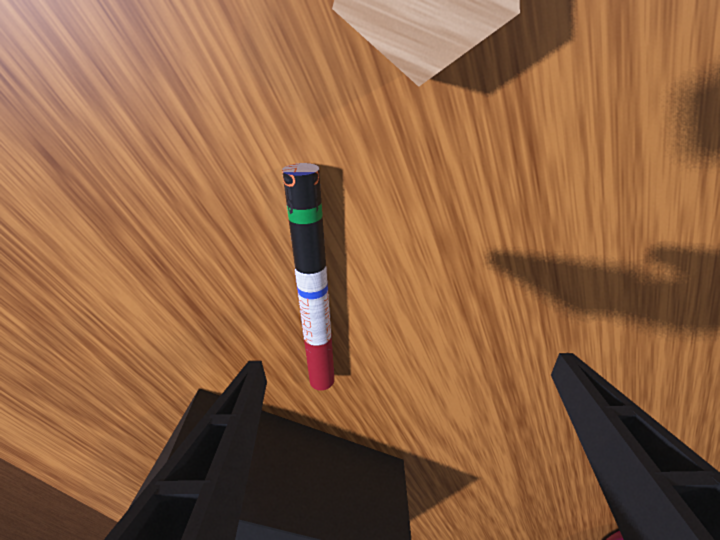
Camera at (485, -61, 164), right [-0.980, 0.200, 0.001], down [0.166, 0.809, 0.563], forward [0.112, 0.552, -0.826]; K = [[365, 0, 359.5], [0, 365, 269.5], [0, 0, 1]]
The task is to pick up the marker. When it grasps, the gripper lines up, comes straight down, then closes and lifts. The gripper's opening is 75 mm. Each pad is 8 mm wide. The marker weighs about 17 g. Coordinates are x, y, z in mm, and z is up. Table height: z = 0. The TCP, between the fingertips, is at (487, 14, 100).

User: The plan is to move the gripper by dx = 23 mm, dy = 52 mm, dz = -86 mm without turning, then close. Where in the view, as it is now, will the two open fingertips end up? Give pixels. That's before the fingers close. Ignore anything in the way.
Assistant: (291, 314) and (429, 310)

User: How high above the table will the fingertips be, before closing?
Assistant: 14 mm

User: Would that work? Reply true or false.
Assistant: false
